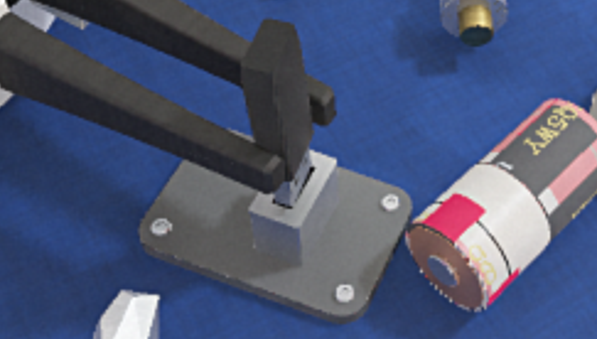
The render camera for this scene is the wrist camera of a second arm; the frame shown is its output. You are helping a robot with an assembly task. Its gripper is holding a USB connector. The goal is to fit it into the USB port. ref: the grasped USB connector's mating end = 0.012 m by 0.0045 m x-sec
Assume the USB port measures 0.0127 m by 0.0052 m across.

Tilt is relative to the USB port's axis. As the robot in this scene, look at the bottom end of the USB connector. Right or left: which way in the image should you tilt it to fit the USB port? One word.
left
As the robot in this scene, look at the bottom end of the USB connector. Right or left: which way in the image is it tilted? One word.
right
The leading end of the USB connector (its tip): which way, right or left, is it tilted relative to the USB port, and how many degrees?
Right, 2.7°
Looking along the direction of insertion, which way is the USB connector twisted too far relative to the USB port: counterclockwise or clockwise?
counterclockwise
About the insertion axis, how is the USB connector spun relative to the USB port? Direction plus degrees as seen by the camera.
CCW 5.9°
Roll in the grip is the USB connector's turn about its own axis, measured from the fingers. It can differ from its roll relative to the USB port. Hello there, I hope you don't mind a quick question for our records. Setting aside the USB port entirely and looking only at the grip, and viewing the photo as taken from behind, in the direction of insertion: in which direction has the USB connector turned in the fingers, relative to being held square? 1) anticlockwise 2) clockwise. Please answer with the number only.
1
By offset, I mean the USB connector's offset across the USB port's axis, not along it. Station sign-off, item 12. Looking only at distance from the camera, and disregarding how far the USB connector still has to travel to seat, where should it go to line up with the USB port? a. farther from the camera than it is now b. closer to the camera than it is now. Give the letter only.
a
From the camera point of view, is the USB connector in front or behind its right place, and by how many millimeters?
In front, 1.6 mm
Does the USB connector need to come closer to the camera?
No.
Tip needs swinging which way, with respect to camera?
Toward the camera.
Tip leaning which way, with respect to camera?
Away from the camera.
